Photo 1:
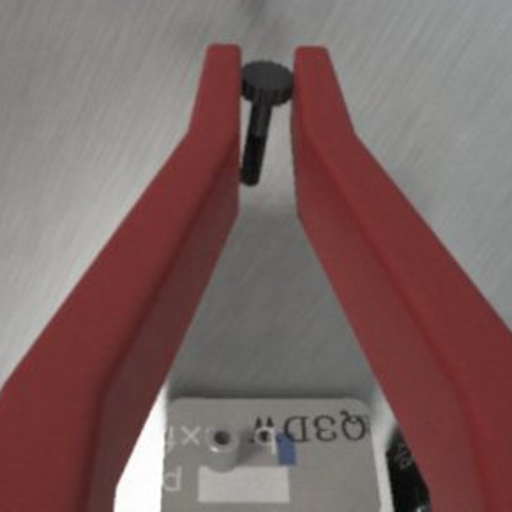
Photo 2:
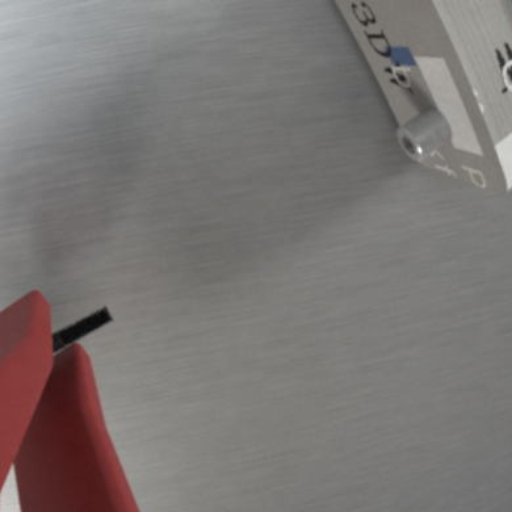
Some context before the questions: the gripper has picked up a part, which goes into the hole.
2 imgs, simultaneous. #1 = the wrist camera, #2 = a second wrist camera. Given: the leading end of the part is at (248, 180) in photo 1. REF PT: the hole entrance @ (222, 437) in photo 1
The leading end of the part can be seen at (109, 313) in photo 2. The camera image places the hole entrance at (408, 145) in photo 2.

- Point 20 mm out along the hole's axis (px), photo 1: (223, 385)
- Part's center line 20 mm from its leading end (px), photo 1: (264, 90)
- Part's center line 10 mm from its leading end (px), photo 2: (67, 335)
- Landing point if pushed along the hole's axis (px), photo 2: (388, 126)
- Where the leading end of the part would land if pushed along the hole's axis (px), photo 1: (238, 419)
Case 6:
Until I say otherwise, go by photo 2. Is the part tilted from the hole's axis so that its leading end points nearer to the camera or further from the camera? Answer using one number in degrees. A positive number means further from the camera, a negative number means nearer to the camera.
4
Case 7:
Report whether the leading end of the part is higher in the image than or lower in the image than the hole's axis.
Higher
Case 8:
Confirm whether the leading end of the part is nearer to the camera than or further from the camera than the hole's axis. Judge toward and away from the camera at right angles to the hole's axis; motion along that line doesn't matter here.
Further
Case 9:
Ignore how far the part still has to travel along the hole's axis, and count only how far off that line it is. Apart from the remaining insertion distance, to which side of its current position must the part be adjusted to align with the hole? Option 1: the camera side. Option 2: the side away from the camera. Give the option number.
1
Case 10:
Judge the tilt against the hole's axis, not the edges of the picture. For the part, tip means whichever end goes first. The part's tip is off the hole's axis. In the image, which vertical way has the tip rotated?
Down
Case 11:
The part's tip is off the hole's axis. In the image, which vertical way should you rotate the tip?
Up
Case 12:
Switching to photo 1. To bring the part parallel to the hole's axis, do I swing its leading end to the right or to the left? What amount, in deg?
Right, 6 degrees
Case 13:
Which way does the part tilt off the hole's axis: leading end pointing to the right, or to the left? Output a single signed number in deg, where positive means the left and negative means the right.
6
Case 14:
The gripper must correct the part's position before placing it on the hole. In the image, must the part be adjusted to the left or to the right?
To the left
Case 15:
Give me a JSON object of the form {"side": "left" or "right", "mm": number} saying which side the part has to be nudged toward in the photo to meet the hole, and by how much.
{"side": "left", "mm": 3.6}
